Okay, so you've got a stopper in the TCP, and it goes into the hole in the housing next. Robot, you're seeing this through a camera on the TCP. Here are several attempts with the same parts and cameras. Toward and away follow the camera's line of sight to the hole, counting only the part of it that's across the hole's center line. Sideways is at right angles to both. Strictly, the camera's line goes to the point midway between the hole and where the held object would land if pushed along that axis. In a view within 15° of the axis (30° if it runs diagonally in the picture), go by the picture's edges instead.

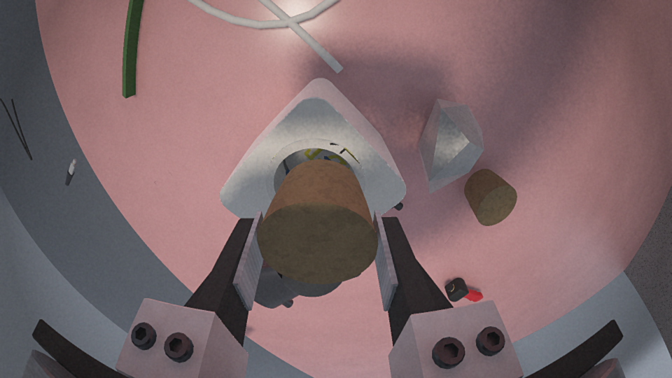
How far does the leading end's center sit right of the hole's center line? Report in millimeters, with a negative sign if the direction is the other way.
2
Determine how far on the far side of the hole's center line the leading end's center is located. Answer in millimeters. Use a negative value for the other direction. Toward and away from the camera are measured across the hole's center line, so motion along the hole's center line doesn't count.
-1
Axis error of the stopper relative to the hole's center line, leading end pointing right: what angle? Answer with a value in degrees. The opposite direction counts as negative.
1
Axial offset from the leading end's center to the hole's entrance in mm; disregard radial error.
6 mm

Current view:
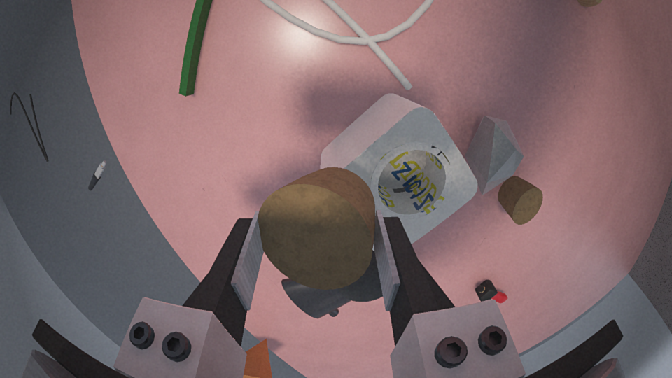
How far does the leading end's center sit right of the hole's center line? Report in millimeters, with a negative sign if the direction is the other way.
-31
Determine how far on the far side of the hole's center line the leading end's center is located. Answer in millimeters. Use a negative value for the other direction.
-13
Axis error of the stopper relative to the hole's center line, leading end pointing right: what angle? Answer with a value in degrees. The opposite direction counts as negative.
12
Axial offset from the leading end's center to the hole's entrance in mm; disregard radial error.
16 mm

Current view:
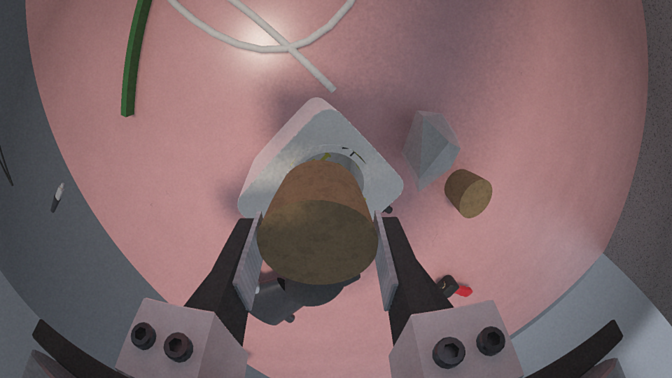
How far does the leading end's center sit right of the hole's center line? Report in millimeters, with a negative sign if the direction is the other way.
-4
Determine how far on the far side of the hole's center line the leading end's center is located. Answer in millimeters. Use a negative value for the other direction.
-7
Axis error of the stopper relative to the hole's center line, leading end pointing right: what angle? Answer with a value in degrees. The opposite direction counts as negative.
9
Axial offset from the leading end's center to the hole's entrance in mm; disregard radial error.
17 mm

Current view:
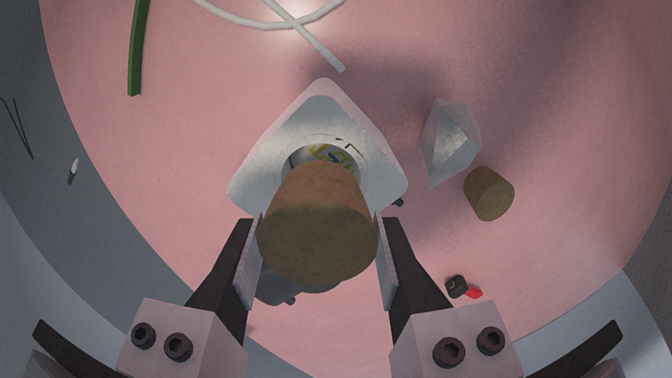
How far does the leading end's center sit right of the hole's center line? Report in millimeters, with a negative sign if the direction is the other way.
0
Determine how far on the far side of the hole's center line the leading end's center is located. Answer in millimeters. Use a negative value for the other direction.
0
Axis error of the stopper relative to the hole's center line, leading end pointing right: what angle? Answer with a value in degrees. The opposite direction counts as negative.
0
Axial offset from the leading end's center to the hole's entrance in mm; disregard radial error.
10 mm

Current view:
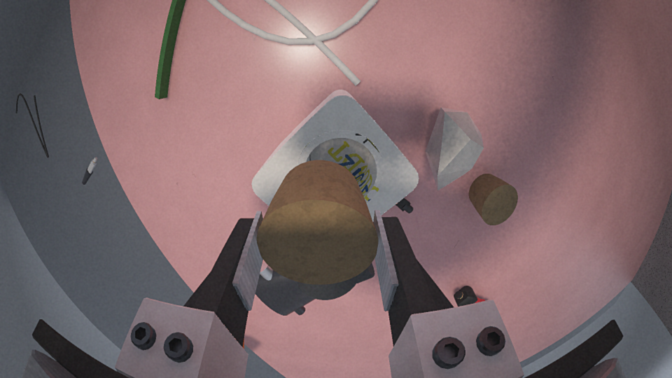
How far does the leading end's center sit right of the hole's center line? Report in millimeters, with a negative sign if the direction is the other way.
-8
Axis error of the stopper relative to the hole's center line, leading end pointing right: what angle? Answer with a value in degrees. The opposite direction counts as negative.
-2
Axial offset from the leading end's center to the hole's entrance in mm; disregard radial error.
21 mm

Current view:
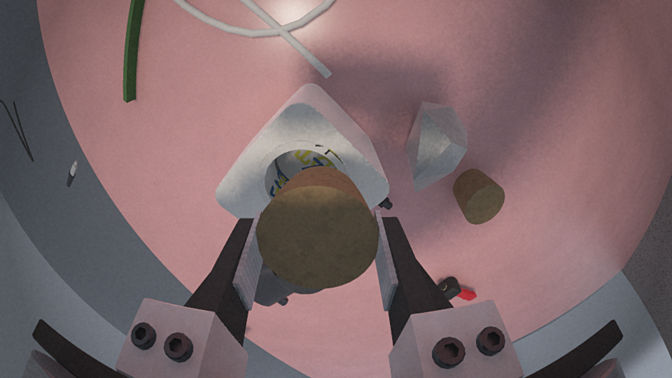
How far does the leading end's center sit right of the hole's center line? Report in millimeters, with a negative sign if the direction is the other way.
7
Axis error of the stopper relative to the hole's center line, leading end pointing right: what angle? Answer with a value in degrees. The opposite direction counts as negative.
2
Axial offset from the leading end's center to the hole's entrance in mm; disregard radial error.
12 mm

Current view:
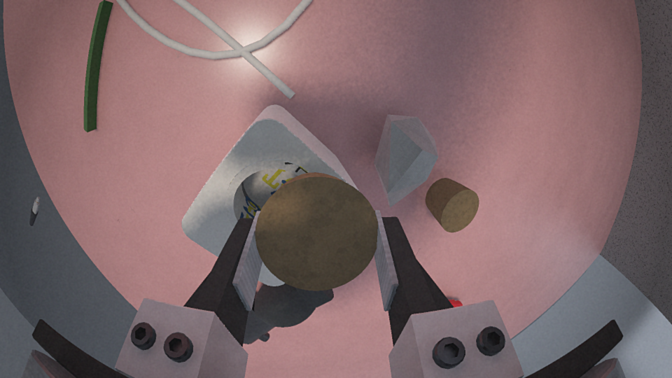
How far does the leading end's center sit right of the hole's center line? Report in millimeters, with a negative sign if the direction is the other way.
14
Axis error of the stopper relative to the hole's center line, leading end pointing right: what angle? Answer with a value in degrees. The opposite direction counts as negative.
4
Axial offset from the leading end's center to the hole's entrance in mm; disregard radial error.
4 mm

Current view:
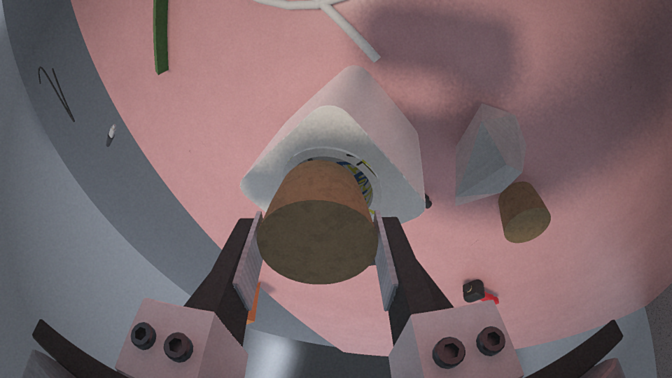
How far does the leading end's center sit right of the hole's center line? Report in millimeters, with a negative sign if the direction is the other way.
-3
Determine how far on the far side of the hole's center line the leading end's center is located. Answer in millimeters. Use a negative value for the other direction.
-1
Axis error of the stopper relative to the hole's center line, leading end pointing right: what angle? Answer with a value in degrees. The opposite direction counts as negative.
-10
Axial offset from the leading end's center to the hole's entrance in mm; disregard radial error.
4 mm
